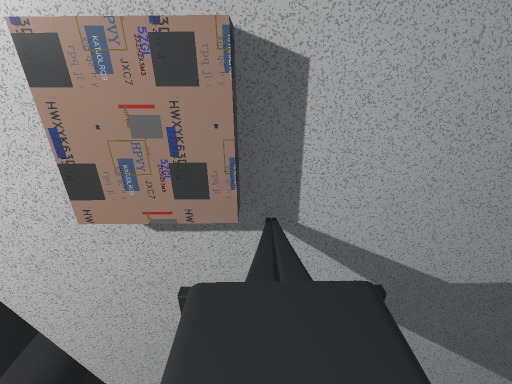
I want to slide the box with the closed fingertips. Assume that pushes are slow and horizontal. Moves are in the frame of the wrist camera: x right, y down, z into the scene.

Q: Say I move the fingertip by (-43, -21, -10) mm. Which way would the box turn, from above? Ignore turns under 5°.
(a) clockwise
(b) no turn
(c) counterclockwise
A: a

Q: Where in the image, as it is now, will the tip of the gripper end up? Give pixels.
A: (205, 190)

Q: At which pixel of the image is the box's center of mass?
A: (150, 132)

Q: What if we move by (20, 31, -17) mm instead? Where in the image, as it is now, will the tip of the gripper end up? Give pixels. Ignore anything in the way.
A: (305, 273)
